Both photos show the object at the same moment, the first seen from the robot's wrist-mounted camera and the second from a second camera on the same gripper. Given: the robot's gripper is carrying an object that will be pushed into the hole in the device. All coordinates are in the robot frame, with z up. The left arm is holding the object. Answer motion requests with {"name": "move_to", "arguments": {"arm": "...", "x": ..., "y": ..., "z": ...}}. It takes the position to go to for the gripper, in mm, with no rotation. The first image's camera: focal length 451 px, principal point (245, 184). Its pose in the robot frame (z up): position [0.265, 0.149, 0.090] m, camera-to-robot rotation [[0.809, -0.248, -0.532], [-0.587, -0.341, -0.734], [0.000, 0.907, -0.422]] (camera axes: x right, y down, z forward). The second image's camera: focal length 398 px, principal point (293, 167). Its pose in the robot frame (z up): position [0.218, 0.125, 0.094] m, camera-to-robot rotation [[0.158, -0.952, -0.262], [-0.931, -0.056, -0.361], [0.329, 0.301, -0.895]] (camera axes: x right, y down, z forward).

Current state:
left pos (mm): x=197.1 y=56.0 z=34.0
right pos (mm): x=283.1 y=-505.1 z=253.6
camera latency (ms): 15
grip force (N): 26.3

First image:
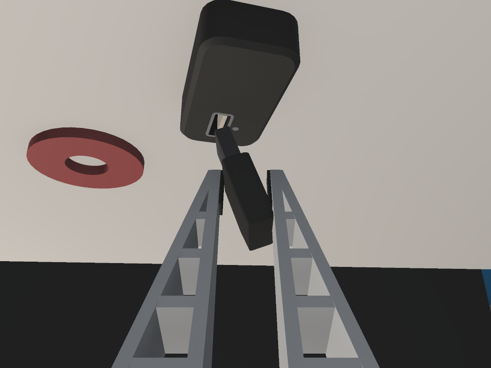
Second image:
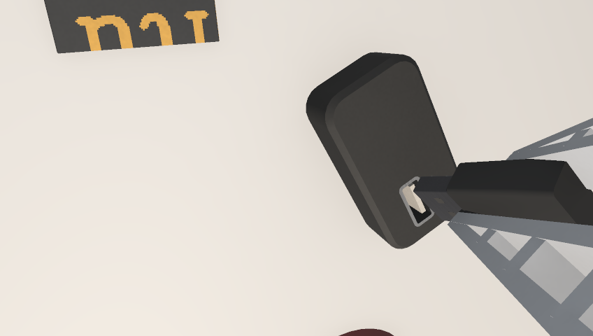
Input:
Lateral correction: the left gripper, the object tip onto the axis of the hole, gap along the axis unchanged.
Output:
{"name": "move_to", "arguments": {"arm": "left", "x": 192.9, "y": 52.8, "z": 34.0}}
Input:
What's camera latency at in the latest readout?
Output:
15 ms
